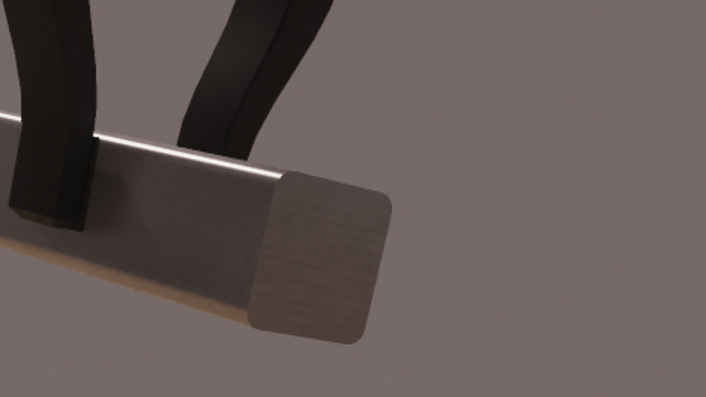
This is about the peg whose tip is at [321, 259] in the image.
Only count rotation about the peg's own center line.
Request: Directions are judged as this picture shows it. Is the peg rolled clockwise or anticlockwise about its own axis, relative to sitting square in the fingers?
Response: Clockwise
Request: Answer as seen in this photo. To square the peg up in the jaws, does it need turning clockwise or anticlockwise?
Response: Anticlockwise
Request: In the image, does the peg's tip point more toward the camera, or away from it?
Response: Toward
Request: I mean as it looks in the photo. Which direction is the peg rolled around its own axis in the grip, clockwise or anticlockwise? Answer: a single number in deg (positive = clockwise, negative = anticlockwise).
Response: +3
